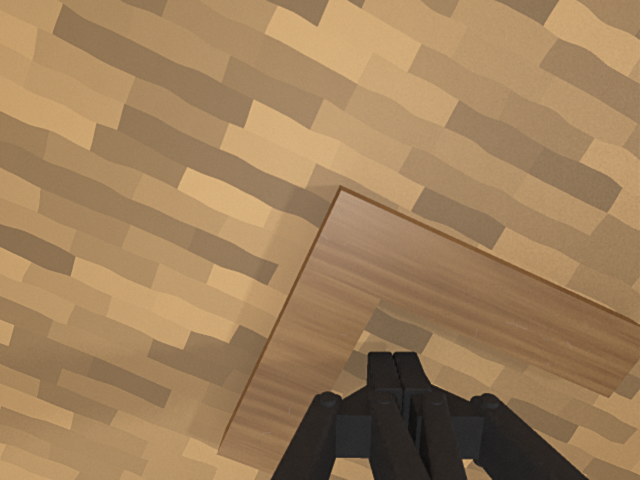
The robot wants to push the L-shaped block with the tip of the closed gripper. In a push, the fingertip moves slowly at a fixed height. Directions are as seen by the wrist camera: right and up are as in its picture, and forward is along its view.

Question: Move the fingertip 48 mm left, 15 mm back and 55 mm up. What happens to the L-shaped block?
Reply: It slides, and turns clockwise by about 30° (seen from above).
